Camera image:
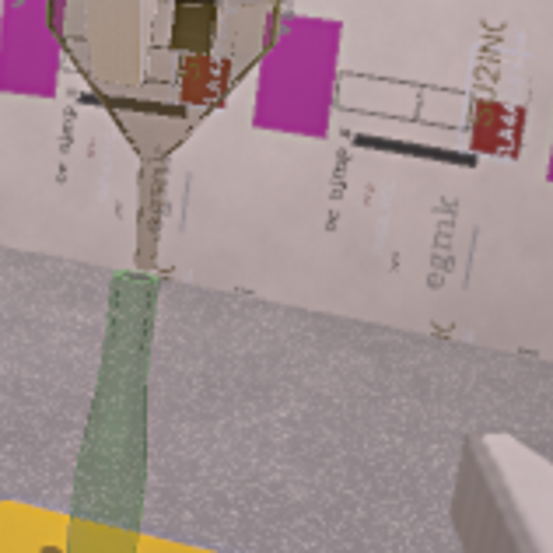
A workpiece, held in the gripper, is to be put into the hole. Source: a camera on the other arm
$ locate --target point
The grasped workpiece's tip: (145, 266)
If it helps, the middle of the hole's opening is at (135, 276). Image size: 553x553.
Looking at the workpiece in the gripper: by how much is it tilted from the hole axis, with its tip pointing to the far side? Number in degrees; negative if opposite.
12

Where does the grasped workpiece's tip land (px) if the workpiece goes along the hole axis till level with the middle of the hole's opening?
(143, 282)

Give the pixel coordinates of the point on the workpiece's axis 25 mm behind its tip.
(152, 168)

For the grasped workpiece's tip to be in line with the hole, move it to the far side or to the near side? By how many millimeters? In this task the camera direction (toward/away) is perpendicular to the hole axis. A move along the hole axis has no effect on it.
Unclear from this view: somewhere between 3.0 mm to the near side and 14.0 mm to the far side. I'd look again from closer, or from another side.

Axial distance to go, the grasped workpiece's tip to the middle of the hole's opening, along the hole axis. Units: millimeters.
4.2 mm
